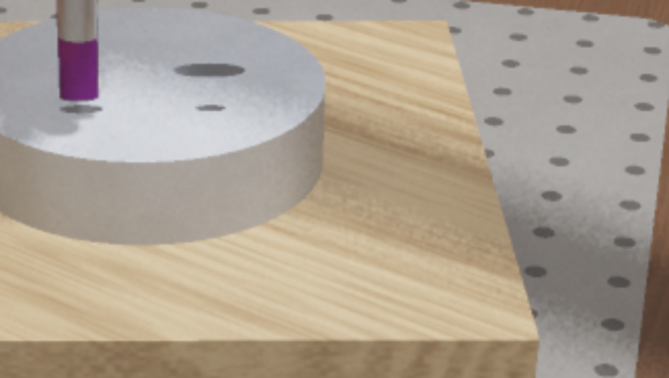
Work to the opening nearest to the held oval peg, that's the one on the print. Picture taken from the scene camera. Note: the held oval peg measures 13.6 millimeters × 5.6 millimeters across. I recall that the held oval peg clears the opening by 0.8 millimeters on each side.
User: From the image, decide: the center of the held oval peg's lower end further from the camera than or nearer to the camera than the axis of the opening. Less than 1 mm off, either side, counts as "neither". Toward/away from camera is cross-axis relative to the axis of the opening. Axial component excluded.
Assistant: nearer
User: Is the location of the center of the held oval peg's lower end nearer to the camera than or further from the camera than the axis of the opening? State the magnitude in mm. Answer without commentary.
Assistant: nearer, 7.8 mm
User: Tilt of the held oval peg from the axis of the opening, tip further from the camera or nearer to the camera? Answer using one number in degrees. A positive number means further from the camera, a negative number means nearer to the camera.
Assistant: 0
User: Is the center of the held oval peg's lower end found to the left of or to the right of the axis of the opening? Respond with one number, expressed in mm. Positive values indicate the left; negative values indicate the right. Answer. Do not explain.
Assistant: +0.5
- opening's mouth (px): (81, 108)
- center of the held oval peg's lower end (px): (79, 98)
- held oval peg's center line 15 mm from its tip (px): (78, 58)
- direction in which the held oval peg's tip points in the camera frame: [0.00, 0.86, 0.51]
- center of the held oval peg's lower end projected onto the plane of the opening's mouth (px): (79, 118)
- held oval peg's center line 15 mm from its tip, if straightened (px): (78, 58)
